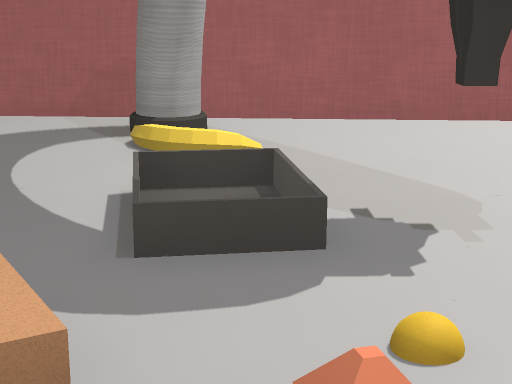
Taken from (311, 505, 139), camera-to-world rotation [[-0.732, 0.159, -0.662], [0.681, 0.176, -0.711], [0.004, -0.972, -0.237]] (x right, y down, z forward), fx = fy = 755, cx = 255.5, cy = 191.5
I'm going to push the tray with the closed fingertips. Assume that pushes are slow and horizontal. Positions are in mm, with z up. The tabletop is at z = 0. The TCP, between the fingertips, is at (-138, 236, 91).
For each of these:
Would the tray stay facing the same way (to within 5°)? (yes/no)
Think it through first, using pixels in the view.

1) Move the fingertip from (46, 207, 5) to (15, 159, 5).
Center of mass: (217, 202)
Path: (238, 257) to (225, 228)
Looking along the push, its line passes 1 mm left of the center of mass.
That leaves almost no lever to turn it.
Answer: yes
